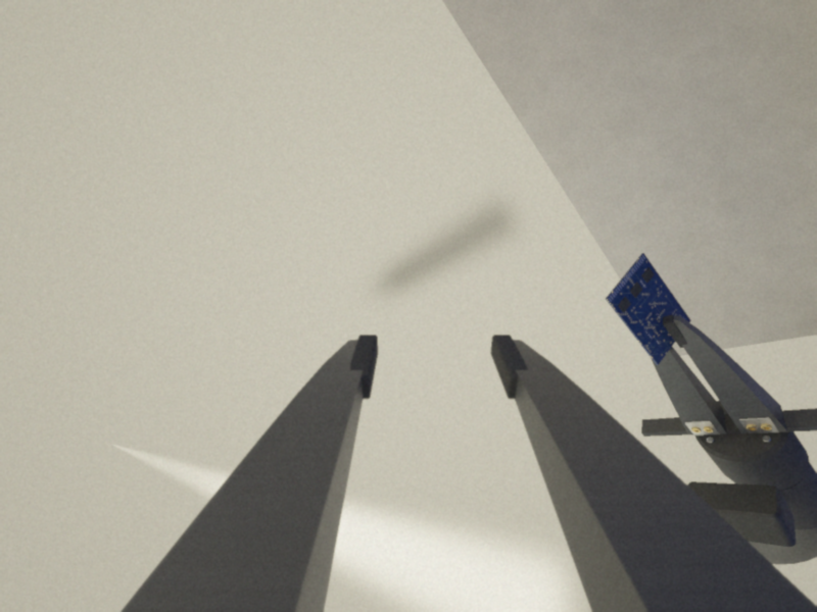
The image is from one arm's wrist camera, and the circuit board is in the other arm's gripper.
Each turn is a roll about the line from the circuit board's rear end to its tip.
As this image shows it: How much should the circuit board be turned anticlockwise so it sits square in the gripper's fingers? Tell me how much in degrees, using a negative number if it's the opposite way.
30.1

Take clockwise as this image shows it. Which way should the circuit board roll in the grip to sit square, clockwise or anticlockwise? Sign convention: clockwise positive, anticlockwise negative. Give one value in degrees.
-30.1

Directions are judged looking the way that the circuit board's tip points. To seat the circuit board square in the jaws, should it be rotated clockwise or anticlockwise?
Clockwise

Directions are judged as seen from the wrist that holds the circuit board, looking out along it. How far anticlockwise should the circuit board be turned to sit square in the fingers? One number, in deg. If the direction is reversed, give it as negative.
-30.1
